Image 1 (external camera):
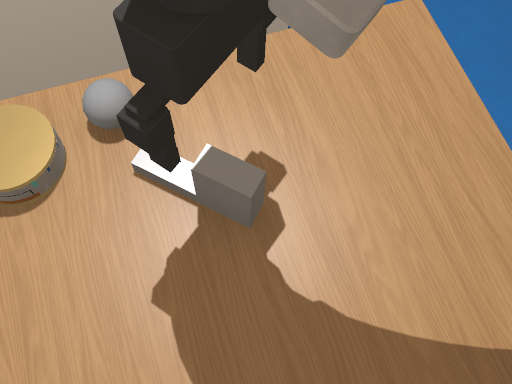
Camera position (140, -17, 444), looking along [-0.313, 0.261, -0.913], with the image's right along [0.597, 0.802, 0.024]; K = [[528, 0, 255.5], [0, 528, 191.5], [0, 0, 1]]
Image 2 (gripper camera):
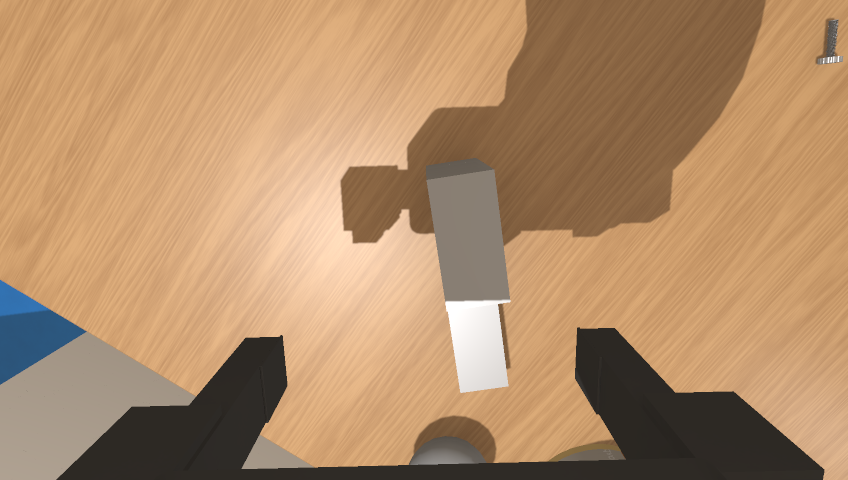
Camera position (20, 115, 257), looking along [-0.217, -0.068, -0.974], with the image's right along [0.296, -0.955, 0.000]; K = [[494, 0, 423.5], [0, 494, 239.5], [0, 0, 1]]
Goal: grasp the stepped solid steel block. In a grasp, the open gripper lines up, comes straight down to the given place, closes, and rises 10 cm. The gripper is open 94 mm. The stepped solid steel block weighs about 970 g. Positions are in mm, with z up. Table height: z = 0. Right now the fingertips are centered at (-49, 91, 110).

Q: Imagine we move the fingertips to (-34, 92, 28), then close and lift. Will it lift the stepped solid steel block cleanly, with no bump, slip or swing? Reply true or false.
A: true

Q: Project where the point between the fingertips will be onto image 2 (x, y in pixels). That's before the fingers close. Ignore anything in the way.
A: (434, 249)
